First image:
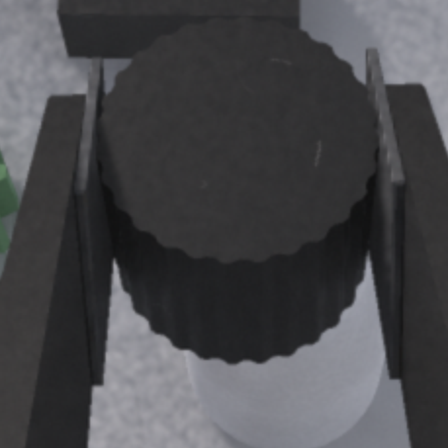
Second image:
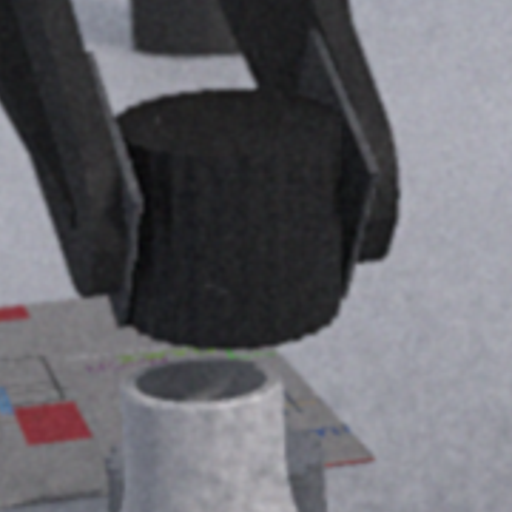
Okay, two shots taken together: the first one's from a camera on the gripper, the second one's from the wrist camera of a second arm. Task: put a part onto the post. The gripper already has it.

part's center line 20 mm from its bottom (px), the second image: [227, 141]
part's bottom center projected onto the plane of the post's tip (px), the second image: [232, 364]
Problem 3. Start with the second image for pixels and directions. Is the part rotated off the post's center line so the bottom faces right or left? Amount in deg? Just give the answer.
left, 2°
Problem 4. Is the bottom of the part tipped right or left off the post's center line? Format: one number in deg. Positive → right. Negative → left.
-2
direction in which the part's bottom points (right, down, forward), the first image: [0.07, 0.59, 0.80]
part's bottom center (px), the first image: [240, 244]
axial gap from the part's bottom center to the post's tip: 7 mm
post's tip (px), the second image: [200, 380]
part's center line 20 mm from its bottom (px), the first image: [236, 146]
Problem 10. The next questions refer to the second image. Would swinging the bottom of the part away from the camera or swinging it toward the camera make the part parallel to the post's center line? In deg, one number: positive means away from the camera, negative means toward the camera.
-7
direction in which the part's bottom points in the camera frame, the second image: [0.02, 0.90, 0.44]
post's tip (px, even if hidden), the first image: [287, 227]
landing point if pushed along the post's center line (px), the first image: [241, 267]
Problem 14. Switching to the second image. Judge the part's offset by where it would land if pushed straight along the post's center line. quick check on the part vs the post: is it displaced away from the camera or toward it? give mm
away from the camera, 5 mm
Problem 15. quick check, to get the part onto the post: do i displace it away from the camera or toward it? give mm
toward the camera, 5 mm
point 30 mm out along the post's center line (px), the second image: [187, 122]
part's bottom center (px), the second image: [229, 306]
